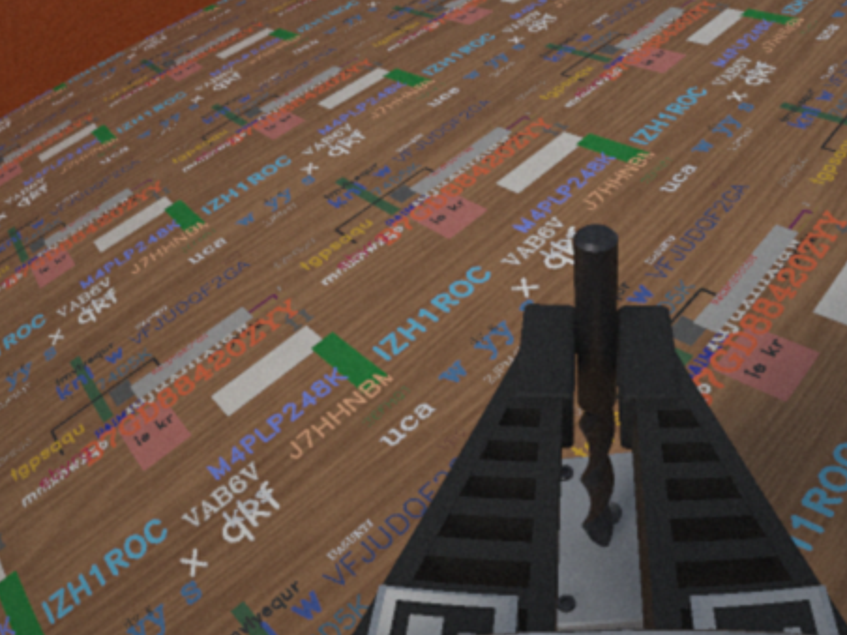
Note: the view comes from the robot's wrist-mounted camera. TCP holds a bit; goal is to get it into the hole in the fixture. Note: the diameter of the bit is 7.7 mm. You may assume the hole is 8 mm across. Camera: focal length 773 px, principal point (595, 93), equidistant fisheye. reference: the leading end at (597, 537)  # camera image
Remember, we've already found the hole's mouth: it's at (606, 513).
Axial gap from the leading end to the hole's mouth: 1.1 mm
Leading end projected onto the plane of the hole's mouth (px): (598, 538)
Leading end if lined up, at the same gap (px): (605, 511)

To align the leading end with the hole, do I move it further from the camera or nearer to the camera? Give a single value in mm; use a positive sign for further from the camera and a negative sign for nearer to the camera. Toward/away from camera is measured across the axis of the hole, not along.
+6.6

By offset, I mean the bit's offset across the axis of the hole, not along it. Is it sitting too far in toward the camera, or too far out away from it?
Too far in toward the camera

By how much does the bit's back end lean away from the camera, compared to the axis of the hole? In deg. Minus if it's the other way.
+3

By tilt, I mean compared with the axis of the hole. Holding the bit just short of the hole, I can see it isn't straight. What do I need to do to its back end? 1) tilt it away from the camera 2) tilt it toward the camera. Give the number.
2
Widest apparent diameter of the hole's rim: 32 px
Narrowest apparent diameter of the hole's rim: 26 px
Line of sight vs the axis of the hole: 30 degrees
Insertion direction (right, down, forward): [0.13, 0.86, 0.49]
